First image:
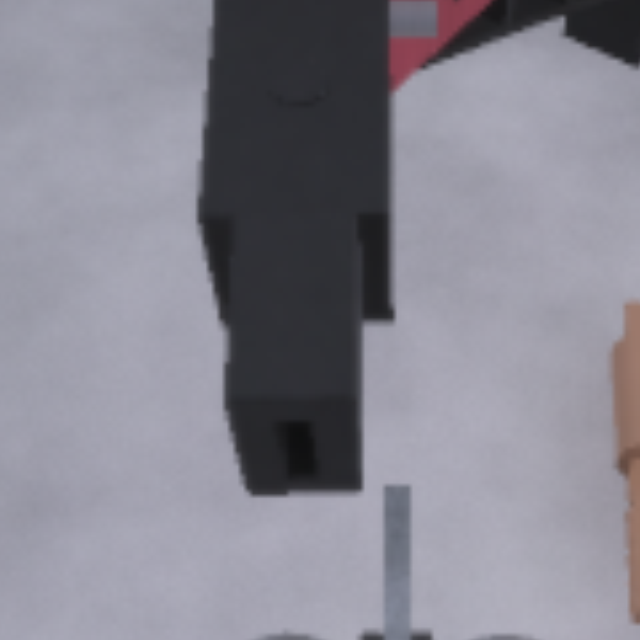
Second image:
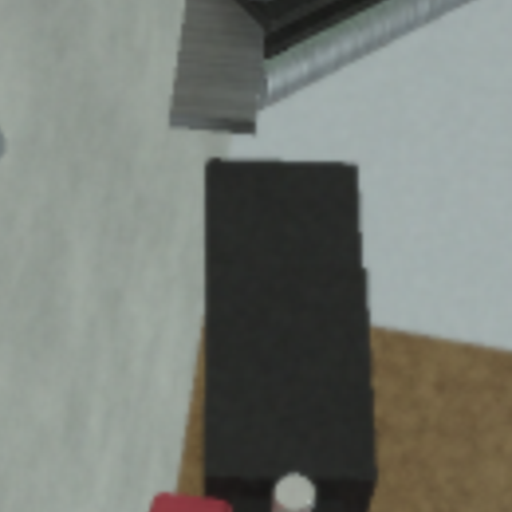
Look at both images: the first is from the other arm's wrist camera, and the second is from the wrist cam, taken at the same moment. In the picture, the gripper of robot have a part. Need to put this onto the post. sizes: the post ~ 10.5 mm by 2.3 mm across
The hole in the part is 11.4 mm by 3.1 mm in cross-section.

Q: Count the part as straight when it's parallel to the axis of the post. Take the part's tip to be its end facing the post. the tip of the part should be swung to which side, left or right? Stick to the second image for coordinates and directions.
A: right
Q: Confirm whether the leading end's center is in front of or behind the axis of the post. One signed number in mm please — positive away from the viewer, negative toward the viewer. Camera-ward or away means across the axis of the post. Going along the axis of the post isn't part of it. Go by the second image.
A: +8.3
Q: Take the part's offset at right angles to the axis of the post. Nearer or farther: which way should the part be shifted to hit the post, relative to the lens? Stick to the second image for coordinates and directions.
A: Nearer
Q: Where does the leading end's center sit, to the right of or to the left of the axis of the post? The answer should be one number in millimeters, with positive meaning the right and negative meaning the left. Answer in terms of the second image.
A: +9.2
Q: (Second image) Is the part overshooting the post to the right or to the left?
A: right
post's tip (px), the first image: (397, 512)
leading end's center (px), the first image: (297, 451)
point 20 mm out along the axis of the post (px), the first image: (397, 334)
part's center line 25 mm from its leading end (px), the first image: (302, 215)
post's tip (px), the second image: (212, 124)
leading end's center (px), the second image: (279, 188)
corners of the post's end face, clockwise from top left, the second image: (169, 113), (256, 121), (255, 135), (170, 127)
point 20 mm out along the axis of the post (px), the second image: (197, 256)
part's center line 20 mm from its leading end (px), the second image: (282, 318)
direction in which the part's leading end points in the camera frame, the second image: [-0.01, -0.92, 0.39]
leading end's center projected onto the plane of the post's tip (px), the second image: (280, 180)
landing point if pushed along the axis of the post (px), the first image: (296, 464)
